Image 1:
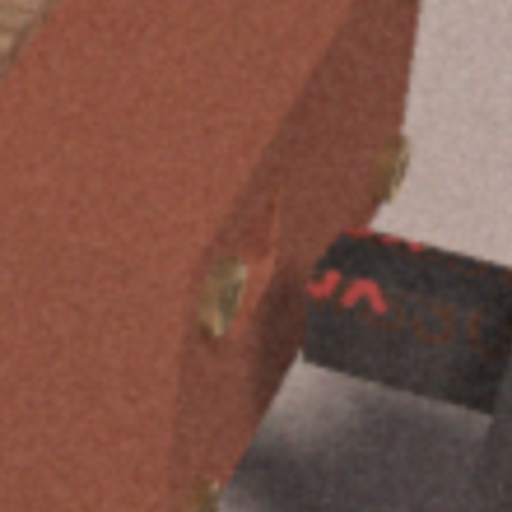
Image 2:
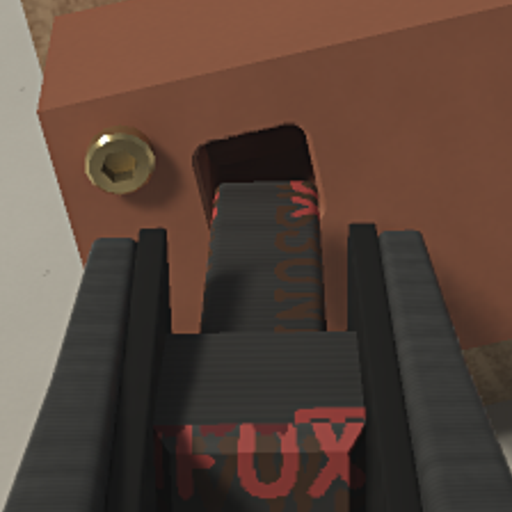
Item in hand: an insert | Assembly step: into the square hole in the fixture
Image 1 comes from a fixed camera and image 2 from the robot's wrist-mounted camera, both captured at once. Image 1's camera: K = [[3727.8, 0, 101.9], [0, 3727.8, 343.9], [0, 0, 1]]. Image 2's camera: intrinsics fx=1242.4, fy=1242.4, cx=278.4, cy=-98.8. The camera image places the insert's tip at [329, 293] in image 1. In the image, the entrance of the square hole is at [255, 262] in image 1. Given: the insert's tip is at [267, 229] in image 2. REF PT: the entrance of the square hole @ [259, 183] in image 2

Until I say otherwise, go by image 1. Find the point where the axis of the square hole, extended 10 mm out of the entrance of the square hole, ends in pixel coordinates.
[389, 303]
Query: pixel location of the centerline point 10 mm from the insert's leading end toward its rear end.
[460, 329]
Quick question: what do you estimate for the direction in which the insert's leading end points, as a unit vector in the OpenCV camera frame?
[-0.90, -0.26, 0.36]
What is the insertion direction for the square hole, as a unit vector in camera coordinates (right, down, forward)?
[-0.93, -0.29, 0.24]
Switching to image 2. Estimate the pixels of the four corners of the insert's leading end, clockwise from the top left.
[214, 182], [318, 181], [319, 274], [217, 276]
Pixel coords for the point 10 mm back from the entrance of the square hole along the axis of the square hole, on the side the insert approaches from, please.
[270, 253]
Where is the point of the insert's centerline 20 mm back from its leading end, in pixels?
[263, 382]
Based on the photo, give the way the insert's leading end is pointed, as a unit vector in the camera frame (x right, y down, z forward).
[0.00, -0.23, 0.97]
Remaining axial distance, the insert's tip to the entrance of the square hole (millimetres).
5.6 mm
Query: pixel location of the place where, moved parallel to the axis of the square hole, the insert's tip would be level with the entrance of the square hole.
[261, 191]
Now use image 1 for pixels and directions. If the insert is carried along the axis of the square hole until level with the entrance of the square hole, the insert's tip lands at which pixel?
[254, 270]
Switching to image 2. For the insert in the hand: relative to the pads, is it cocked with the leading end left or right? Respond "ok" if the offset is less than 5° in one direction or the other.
ok
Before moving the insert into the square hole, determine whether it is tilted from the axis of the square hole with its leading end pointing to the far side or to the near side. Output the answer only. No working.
Far side
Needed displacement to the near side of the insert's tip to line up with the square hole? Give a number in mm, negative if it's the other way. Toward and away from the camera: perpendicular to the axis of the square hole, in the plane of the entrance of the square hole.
0.8
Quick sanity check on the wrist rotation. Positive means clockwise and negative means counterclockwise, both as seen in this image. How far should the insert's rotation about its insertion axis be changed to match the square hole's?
-11°
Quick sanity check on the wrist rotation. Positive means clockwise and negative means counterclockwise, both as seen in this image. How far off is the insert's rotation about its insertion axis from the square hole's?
11°
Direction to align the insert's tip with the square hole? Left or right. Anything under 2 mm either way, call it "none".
none
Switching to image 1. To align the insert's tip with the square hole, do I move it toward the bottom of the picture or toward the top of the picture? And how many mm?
0.6 mm up
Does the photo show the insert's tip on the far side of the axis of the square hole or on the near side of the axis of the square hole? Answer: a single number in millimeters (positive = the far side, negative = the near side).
0.5
